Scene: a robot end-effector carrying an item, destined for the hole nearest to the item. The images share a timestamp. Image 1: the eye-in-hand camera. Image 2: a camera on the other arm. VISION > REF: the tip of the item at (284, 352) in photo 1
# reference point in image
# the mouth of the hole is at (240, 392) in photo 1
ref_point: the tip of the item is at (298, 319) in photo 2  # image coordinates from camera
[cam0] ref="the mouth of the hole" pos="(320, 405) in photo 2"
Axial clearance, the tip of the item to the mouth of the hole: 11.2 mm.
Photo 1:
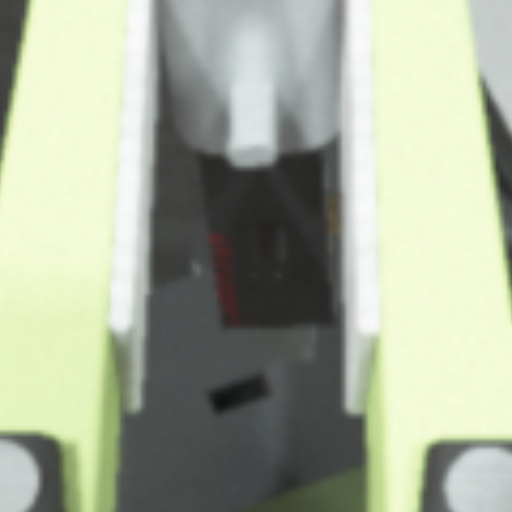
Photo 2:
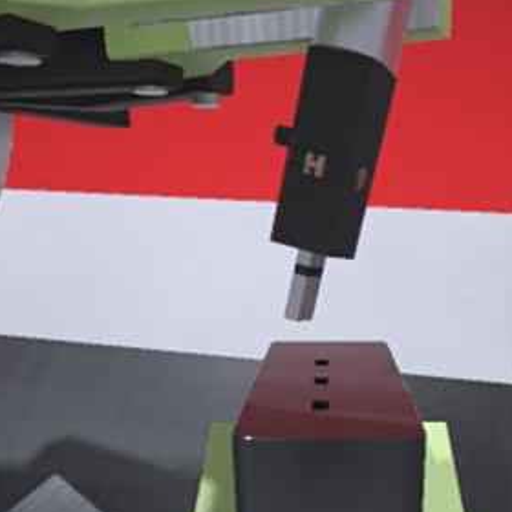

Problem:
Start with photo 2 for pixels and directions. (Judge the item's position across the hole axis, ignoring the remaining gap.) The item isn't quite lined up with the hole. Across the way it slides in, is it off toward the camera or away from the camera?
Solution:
toward
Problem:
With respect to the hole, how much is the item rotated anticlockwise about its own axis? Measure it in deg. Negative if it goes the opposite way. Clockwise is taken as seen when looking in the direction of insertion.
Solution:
-21
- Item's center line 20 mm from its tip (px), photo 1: (268, 186)
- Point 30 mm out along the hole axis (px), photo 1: (241, 226)
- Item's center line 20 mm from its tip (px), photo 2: (337, 139)
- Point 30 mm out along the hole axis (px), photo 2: (318, 147)
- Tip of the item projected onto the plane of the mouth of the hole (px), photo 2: (299, 410)
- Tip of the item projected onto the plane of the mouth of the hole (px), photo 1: (281, 407)
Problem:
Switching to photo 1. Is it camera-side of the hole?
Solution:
Yes.
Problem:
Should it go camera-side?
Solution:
No.
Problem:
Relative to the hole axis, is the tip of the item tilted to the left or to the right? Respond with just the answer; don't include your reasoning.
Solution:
Right
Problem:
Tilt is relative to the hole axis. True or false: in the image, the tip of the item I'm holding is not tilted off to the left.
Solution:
True
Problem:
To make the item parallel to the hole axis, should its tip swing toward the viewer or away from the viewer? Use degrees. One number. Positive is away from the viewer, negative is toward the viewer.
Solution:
12
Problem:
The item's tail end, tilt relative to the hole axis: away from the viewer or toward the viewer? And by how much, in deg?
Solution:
Away, 12°
